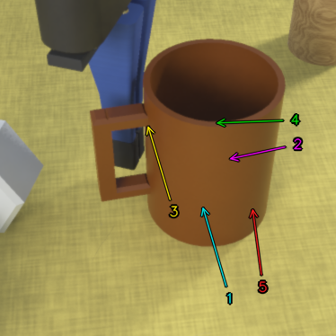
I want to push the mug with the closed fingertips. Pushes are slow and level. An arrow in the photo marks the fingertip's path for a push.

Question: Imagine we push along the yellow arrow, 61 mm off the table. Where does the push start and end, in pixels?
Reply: From [170, 199] to [148, 126]

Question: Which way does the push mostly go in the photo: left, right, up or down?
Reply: up

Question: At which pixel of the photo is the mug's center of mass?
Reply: [199, 154]

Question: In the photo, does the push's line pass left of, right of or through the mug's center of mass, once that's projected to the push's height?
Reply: Left of it

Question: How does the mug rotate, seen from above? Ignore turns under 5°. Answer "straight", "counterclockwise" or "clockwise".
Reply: clockwise
